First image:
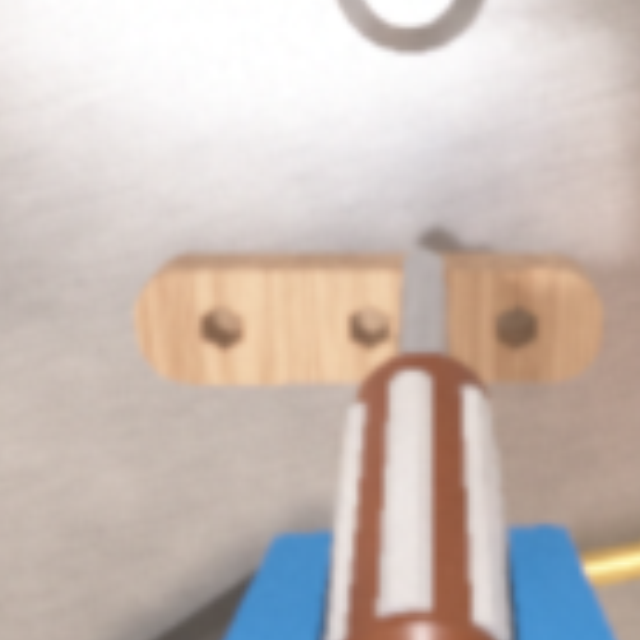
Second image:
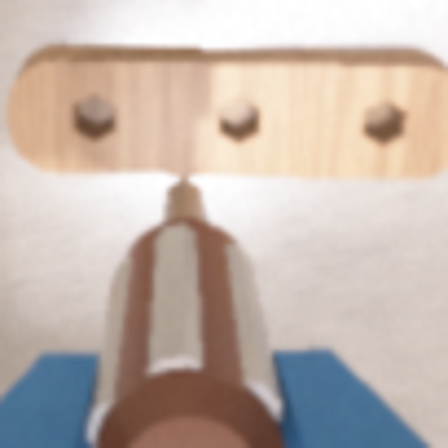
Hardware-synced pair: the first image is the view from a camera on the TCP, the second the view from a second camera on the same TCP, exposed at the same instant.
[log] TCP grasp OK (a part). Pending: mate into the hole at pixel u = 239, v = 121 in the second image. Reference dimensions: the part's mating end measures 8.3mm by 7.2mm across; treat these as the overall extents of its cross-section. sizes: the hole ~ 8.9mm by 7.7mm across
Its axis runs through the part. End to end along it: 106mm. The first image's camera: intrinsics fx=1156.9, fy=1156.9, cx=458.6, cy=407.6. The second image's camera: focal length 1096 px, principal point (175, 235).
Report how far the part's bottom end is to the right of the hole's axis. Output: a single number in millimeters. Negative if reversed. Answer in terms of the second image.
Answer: -11

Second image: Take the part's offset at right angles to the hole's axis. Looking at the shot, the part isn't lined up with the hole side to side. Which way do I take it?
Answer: Right

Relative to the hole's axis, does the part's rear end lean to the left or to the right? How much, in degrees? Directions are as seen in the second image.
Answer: Right, 1 deg

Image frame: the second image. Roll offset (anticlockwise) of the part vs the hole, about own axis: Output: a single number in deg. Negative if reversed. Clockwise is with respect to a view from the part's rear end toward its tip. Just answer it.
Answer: 2

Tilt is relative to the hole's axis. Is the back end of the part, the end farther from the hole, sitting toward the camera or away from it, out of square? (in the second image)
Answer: Toward the camera

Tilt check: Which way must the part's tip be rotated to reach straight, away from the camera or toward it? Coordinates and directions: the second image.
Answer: The tip must be rotated 8° toward the camera.

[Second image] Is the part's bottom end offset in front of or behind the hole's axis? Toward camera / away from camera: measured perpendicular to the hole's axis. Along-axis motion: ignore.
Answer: Behind

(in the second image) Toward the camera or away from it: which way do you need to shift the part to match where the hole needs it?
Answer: Toward
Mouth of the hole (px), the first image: (369, 328)
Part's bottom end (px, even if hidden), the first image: (423, 267)
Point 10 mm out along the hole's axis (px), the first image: (367, 347)
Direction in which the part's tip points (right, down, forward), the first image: [-0.02, -0.54, 0.84]
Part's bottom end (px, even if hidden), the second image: (184, 196)
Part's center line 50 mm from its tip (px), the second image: (185, 286)
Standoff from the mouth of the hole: 5 mm
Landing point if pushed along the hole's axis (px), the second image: (184, 186)
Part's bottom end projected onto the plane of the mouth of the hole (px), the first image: (423, 259)

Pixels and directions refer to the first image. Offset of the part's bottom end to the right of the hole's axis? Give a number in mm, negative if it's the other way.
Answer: 9

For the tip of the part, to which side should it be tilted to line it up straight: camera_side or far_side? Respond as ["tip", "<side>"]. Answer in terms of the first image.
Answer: ["tip", "far_side"]

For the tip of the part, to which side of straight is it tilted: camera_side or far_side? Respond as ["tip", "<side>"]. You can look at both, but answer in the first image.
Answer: ["tip", "camera_side"]
